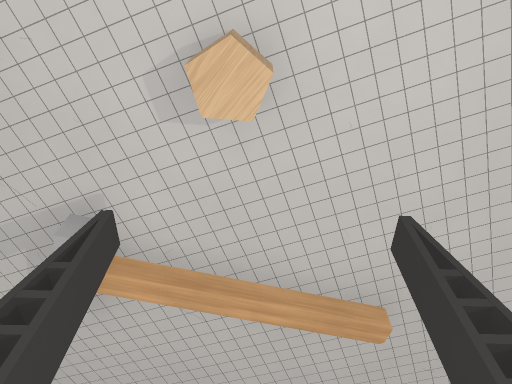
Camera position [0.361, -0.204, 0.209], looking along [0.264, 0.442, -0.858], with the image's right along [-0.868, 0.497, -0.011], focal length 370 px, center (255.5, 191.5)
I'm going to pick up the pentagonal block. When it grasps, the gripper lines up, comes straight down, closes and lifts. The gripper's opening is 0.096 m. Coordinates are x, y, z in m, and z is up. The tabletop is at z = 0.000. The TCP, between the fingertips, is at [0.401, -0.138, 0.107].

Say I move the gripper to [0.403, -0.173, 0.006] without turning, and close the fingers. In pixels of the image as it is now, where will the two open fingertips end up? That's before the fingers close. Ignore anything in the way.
[133, 71] and [312, 75]

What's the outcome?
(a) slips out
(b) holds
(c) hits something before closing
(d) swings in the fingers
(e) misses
b

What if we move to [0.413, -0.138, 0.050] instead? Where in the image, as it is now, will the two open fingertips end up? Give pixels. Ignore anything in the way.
[137, 167] and [334, 171]

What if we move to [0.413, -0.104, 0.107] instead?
[149, 299] and [393, 304]

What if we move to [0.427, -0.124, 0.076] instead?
[115, 231] and [328, 235]

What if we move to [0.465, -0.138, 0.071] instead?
[37, 236] and [240, 240]
